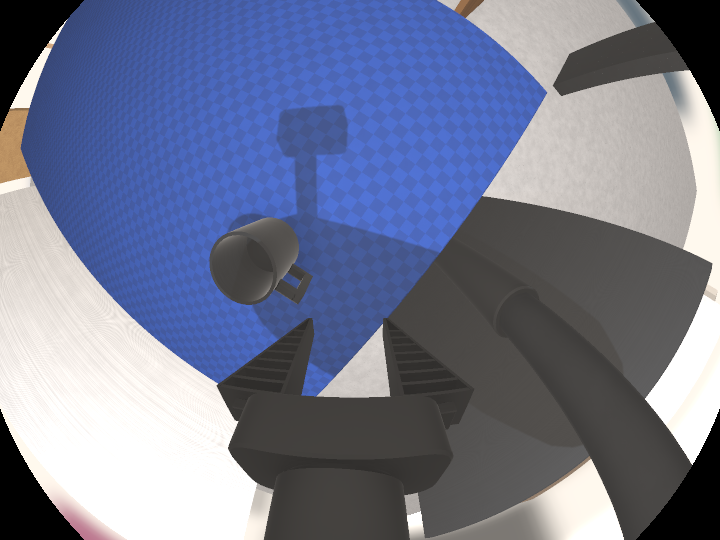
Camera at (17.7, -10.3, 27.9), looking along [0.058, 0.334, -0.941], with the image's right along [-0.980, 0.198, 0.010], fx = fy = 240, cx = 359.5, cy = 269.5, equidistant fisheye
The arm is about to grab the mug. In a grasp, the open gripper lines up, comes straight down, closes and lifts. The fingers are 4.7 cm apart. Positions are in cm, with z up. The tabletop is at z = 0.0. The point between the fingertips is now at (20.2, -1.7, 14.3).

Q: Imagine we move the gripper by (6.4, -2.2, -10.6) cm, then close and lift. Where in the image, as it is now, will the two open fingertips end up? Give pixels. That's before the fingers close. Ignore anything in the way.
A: (270, 265) and (310, 264)

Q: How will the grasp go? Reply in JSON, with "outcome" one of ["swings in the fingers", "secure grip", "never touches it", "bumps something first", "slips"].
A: {"outcome": "secure grip"}

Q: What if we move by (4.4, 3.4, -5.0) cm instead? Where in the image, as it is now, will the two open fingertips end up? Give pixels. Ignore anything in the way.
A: (288, 333) and (337, 335)

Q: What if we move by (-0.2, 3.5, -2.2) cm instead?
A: (332, 345) and (389, 345)

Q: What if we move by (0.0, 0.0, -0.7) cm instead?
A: (314, 321) and (381, 321)

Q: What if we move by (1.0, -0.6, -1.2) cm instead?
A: (300, 312) and (365, 313)

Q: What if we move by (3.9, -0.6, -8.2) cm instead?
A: (288, 282) and (334, 282)

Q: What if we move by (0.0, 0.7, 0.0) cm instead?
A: (316, 334) and (384, 334)

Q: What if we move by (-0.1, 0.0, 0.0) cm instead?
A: (314, 326) and (384, 326)

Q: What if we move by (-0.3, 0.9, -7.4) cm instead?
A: (331, 291) and (380, 290)
